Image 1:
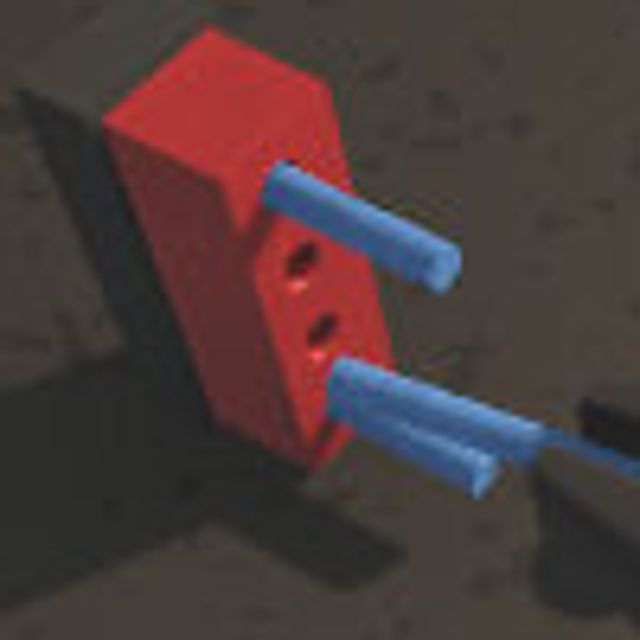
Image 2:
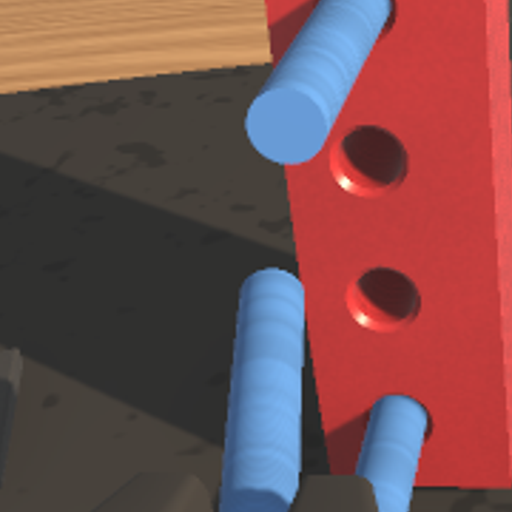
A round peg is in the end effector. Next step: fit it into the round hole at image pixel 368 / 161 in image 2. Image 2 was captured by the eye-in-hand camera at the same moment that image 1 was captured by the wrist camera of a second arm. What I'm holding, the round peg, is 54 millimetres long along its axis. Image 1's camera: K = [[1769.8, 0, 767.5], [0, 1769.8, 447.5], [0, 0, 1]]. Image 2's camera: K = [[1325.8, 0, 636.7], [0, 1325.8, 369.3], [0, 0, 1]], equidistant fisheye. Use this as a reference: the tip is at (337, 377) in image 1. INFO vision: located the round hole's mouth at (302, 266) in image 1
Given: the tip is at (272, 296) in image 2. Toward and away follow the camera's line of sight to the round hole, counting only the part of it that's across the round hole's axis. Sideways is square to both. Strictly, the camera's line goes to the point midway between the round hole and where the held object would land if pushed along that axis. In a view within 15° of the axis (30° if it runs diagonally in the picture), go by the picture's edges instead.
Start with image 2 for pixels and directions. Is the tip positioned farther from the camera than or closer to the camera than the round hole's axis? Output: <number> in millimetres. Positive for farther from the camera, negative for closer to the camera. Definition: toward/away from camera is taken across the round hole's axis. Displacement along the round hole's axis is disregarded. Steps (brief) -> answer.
Image 2: tip at (272, 296), round hole at (368, 161)
Image 1: tip at (337, 377), round hole at (302, 266)
Let g be the gap along the axis, d the offset away from image 2's camera, and s the offset to the right in image 2
s ≈ -4.1 mm
In image 2 it looks 18.2 mm out along the axis: 0.46 g + 0.89 d + 0.03 s = 18.2
In image 1 it looks 13.1 mm out along the axis: 0.85 g + 0.28 d + 0.44 s = 13.1
Solving: g = 13.0 mm, d = 13.9 mm
Answer: 13.9

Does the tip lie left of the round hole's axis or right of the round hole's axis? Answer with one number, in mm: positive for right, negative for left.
-4.1
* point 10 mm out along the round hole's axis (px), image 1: (350, 290)
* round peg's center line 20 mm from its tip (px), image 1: (446, 415)
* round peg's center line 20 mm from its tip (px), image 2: (264, 406)
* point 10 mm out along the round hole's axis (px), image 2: (352, 200)
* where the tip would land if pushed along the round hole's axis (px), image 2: (296, 241)
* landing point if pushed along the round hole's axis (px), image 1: (276, 345)

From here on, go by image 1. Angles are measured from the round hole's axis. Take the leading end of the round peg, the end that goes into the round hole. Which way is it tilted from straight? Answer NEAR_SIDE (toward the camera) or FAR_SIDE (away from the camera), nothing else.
NEAR_SIDE

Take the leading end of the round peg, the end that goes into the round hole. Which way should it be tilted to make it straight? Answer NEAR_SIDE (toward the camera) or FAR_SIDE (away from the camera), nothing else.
FAR_SIDE
